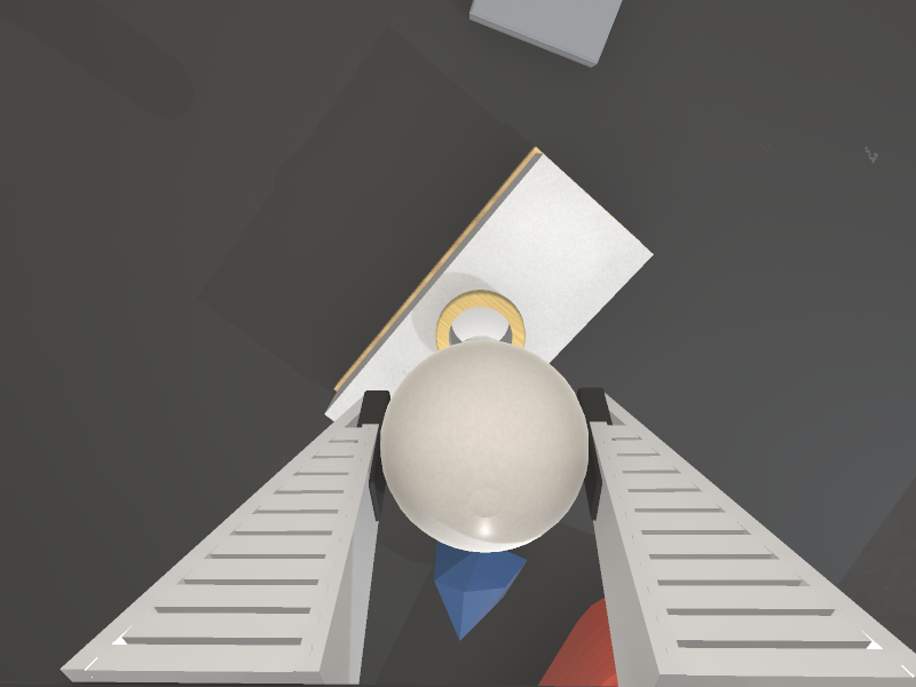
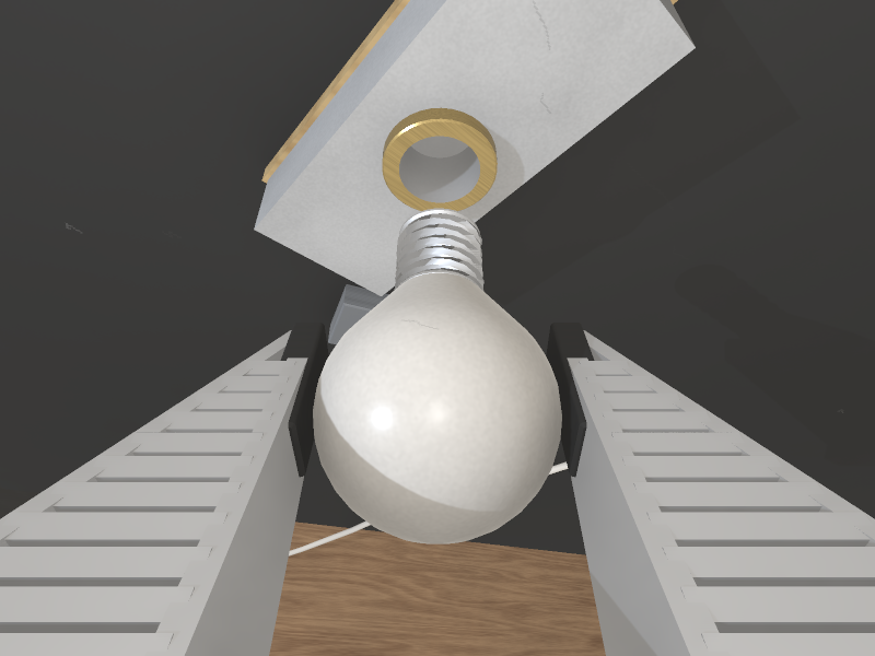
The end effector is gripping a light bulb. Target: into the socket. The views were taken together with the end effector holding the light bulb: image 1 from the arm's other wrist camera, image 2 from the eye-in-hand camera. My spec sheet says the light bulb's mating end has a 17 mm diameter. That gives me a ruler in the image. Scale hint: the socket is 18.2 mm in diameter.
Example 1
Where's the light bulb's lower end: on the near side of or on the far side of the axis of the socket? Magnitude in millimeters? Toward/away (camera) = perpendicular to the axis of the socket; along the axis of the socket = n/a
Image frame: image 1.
0.5 mm to the far side
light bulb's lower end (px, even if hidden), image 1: (480, 366)
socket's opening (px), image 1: (480, 337)
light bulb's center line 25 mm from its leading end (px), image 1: (482, 409)
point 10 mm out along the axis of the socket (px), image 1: (480, 349)
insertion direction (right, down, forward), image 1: [0.03, -0.33, 0.94]
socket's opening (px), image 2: (439, 171)
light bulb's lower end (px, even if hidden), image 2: (439, 237)
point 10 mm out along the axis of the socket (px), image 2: (439, 201)
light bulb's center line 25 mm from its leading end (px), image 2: (438, 340)
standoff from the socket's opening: 21.4 mm
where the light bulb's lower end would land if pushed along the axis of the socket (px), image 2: (439, 169)
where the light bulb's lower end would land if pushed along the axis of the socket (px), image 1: (480, 339)
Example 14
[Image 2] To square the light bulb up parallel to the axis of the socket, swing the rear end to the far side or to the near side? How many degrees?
0.0°
